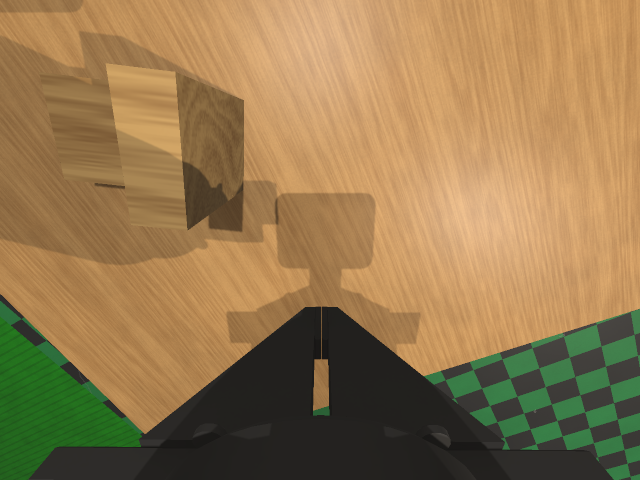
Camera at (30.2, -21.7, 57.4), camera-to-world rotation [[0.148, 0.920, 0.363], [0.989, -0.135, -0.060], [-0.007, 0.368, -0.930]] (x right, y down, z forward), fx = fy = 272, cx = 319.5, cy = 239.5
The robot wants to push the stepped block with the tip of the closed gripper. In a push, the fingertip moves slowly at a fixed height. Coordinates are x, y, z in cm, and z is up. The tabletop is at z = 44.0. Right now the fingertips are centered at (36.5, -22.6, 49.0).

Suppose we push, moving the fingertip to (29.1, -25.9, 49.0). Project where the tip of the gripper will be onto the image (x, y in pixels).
(165, 115)

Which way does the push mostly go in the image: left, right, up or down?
up

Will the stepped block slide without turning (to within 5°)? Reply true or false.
false

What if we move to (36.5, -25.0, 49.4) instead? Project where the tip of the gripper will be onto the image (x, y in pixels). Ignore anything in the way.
(256, 329)

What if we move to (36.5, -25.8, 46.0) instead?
(255, 284)
